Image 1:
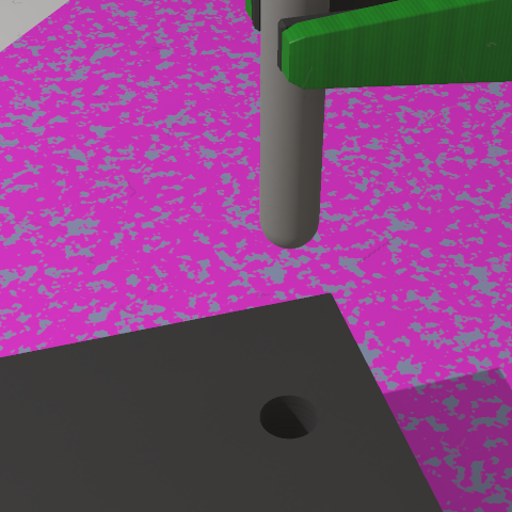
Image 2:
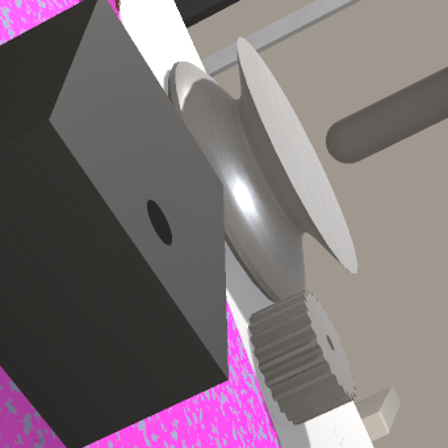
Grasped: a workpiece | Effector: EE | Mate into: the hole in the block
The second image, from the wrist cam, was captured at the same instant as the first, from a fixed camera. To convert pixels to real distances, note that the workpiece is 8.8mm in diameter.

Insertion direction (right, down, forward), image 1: [-0.08, 0.72, 0.69]
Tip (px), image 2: [328, 150]
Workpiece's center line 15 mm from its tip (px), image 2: [397, 116]
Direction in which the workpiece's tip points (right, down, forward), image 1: [-0.08, 0.72, 0.69]
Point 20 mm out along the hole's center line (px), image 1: [291, 331]
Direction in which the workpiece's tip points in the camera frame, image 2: [-0.88, 0.45, 0.13]
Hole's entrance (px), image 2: [159, 222]
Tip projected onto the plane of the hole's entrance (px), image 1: [284, 407]
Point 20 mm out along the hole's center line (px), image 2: [247, 178]

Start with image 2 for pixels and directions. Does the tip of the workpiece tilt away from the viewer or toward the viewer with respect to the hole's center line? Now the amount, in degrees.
0 deg

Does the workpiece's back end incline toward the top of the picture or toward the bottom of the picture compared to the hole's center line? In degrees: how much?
0 deg
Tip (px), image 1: [289, 241]

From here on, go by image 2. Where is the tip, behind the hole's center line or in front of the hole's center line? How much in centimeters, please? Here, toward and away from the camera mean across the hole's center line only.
0.11 cm behind

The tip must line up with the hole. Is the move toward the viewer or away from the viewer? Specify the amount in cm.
0.11 cm toward
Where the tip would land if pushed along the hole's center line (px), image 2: [165, 231]
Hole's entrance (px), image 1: [289, 416]
